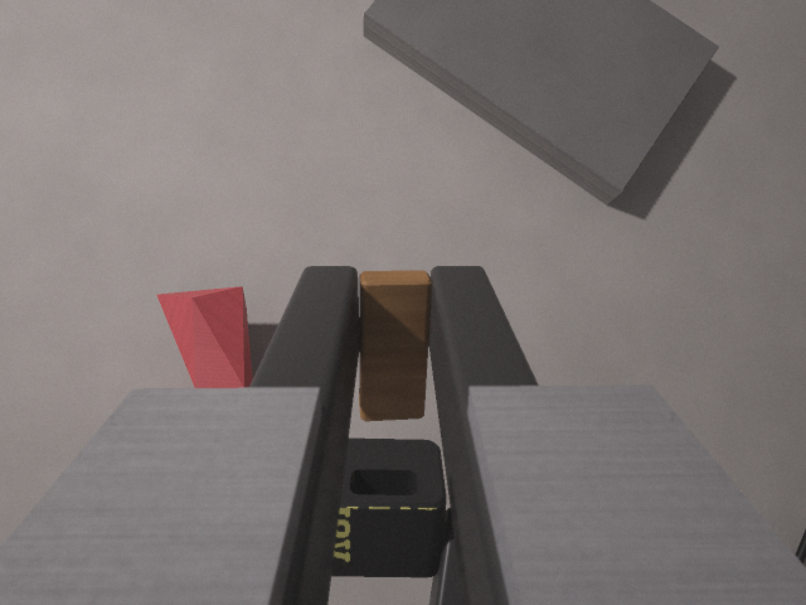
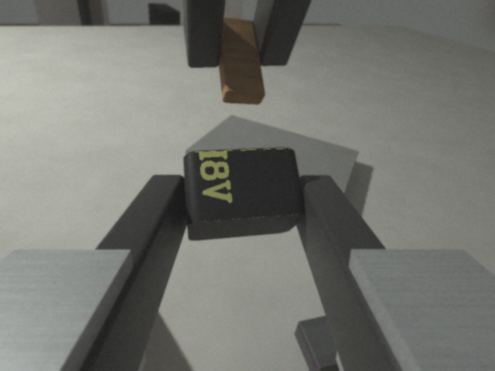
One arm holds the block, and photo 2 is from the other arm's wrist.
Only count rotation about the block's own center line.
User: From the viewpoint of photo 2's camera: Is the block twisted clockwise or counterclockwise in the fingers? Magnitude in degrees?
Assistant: Clockwise, 6.6°
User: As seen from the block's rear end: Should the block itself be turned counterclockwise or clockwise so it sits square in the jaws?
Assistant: Clockwise
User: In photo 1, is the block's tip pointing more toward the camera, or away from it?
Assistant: Away
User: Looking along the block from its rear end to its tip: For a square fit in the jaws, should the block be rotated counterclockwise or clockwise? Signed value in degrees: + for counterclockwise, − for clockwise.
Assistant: -6.6
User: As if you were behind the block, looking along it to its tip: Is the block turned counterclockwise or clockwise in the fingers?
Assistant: Counterclockwise
